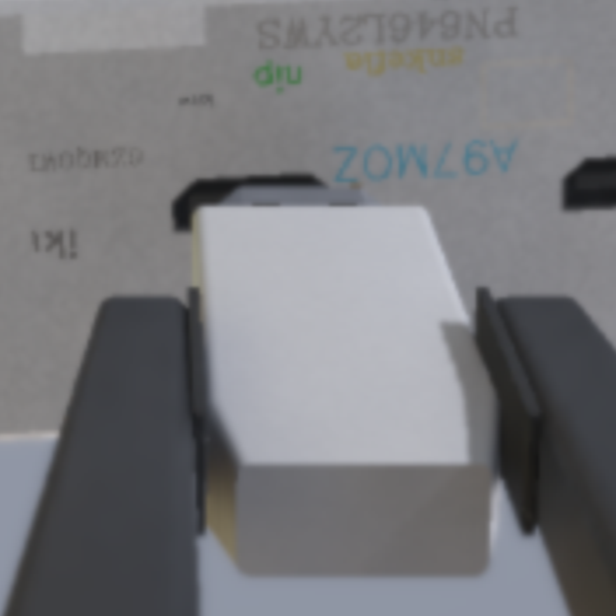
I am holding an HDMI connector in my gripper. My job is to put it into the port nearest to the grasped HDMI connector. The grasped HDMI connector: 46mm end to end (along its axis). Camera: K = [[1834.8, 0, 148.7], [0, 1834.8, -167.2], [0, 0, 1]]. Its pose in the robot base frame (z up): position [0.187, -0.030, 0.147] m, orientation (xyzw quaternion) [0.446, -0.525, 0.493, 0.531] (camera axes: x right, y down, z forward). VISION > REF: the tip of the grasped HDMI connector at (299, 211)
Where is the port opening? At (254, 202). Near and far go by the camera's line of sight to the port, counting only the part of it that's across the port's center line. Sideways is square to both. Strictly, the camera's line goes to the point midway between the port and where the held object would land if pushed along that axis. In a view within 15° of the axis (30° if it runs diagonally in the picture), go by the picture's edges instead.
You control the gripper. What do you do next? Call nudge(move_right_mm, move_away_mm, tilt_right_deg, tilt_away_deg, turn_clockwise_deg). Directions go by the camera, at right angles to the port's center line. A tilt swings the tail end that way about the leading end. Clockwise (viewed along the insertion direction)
nudge(-3.3, 0.4, 4, -3, -2)
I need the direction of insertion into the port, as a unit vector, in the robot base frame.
[0.00, -1.00, 0.00]
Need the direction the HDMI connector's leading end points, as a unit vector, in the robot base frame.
[0.07, -1.00, 0.06]
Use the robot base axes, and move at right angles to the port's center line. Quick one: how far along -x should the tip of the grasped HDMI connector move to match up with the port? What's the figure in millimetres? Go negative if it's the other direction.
1.4
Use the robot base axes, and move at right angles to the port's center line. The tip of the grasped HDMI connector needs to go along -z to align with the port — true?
Yes
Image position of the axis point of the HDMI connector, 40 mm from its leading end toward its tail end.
(352, 468)
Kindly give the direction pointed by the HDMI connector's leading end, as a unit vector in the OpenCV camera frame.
[0.00, -0.19, 0.98]
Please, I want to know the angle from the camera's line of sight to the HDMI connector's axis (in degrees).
22.8°
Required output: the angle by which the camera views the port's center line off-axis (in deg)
19.2°
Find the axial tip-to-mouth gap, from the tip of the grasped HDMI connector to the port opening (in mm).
7.4 mm
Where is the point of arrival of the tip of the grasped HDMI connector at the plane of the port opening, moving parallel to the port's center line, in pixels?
(288, 184)
